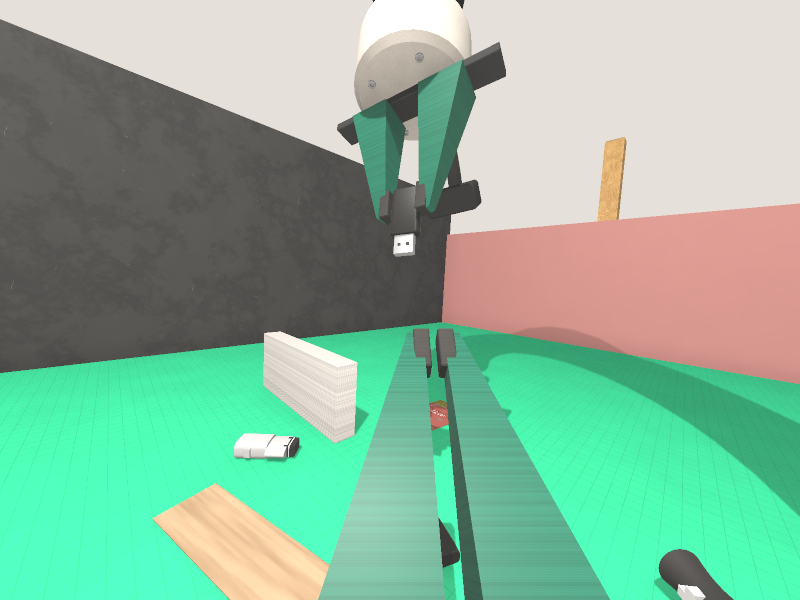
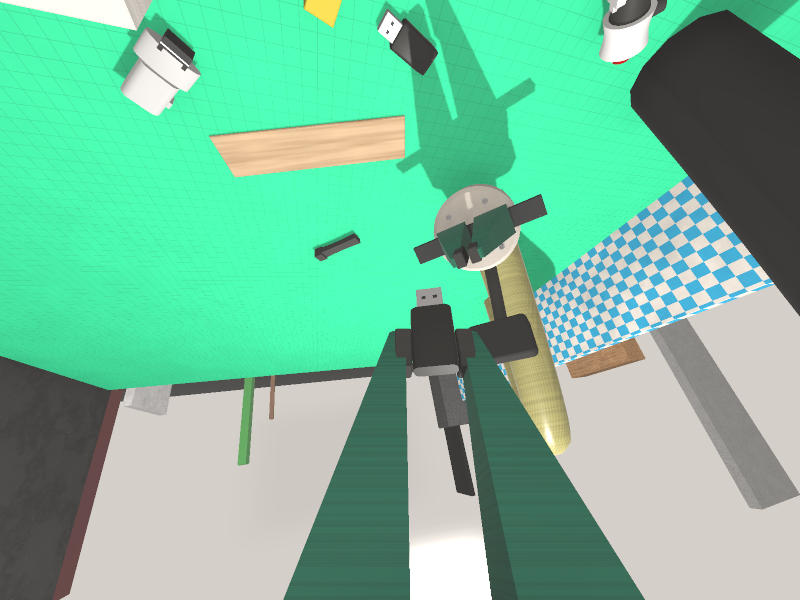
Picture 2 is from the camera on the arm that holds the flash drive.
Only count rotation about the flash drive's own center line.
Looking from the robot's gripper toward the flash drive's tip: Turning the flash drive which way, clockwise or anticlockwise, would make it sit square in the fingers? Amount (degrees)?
11° clockwise
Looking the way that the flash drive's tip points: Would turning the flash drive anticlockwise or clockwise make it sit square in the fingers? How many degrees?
11° clockwise
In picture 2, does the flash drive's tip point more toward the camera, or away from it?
away
